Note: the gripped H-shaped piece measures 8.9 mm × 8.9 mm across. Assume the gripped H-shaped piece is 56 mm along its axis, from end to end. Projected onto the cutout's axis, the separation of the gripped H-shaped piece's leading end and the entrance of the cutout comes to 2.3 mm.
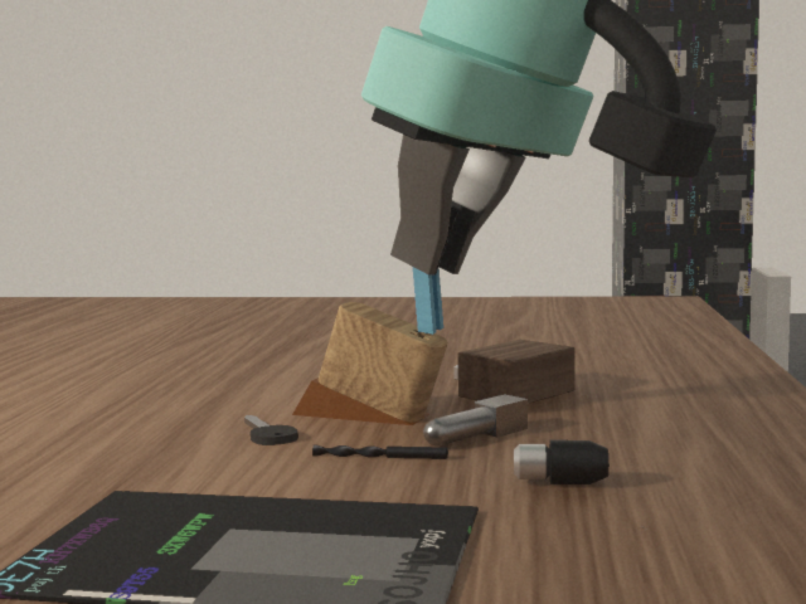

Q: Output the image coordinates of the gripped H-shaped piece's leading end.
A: [431, 330]

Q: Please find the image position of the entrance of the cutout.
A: [421, 334]

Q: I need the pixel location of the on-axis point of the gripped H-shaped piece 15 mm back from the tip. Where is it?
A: [428, 300]

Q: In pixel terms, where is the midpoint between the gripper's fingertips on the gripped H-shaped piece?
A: [424, 264]

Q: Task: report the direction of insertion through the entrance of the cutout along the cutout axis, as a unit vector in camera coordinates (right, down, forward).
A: [-0.28, 0.92, 0.25]

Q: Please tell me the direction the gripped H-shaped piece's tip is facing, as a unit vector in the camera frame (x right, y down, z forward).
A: [0.09, 0.94, 0.32]

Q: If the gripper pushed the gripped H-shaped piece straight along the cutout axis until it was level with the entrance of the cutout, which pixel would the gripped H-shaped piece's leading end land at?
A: [429, 334]

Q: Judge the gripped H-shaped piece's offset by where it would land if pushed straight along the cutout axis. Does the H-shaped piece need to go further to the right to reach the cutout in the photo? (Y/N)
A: N

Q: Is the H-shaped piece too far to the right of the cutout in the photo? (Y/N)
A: Y

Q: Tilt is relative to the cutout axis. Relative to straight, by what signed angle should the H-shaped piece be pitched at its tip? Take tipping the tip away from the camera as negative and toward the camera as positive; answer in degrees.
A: +6°

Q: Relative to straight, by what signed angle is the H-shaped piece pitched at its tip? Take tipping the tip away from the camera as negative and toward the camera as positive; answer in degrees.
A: -6°

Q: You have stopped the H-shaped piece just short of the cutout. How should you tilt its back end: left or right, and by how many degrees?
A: Right, 21°

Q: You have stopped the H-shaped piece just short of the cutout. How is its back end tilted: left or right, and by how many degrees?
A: Left, 21°

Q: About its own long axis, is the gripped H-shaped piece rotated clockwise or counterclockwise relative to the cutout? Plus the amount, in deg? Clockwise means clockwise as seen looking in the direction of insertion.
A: Can't tell exactly from this view: probably between 30 deg clockwise and 2 deg counterclockwise. A closer look or another angle would help.

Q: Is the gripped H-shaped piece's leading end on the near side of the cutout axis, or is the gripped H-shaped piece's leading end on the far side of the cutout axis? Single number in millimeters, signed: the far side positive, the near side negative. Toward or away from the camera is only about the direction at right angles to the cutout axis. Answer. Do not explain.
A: +4

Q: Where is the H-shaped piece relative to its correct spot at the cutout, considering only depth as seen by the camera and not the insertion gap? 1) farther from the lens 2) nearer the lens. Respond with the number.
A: 1

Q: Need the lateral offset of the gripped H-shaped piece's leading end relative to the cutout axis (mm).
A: 6 mm

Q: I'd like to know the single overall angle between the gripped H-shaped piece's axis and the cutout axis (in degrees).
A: 22 deg
